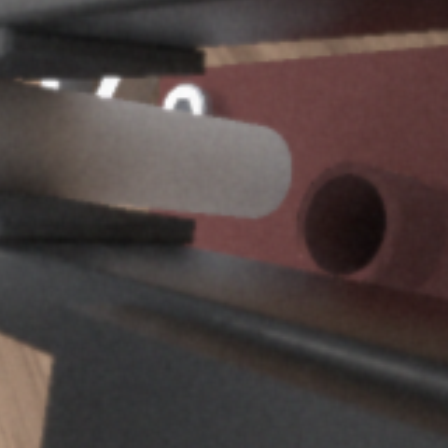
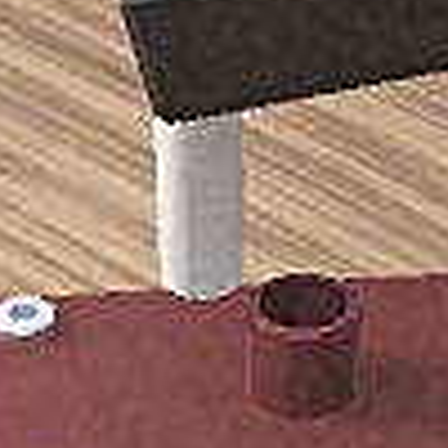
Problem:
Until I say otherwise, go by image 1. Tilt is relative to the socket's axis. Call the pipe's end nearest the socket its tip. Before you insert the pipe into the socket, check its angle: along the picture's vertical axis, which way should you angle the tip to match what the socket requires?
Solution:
Down

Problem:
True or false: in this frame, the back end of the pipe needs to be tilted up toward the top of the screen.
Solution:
True

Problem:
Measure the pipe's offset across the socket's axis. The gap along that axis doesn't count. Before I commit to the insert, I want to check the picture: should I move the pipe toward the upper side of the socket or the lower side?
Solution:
Move it toward the lower side in the picture.

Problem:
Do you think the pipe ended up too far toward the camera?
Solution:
No

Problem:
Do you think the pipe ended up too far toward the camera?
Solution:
No
